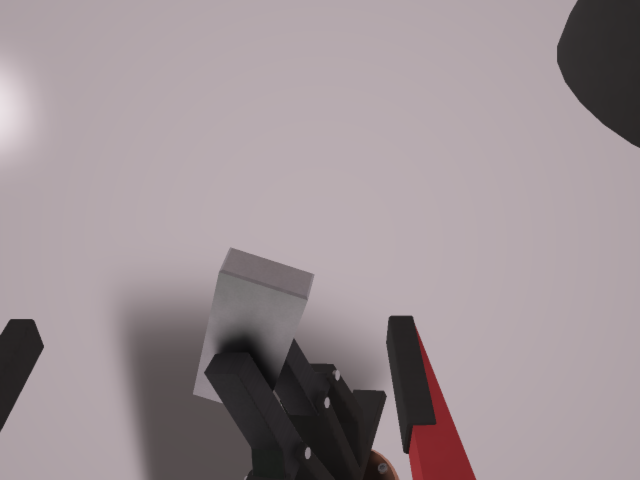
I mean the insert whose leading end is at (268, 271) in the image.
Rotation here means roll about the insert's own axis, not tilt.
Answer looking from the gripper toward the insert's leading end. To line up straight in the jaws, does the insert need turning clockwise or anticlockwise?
anticlockwise
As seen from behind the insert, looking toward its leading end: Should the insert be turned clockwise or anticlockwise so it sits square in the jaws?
anticlockwise
